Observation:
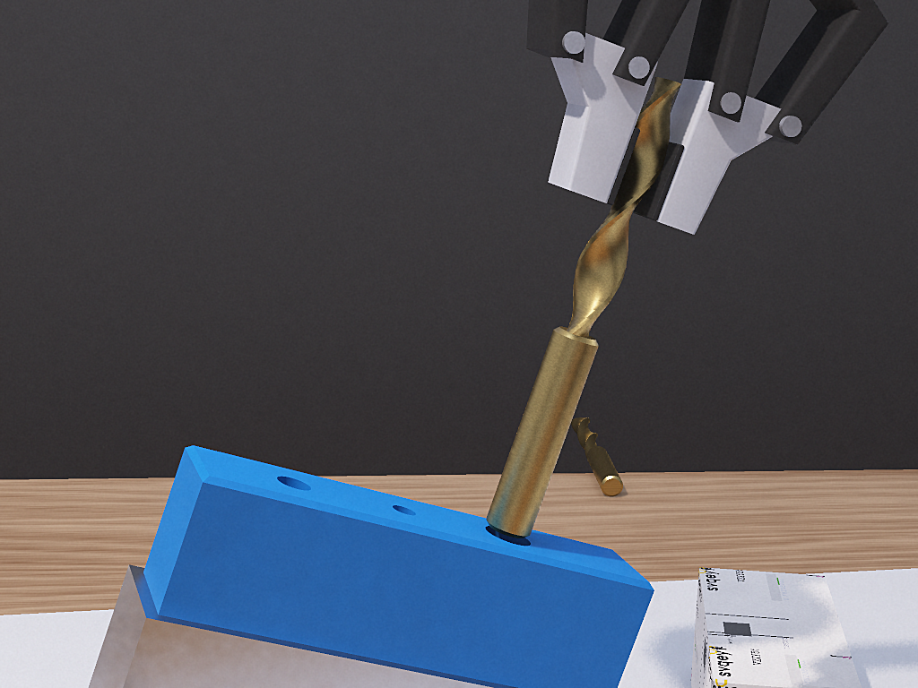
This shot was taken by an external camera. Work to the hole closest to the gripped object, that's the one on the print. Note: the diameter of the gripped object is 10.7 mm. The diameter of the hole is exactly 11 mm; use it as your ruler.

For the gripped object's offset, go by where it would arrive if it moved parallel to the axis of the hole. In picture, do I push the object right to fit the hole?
Yes
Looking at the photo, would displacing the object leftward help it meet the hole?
No
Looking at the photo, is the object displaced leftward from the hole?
Yes
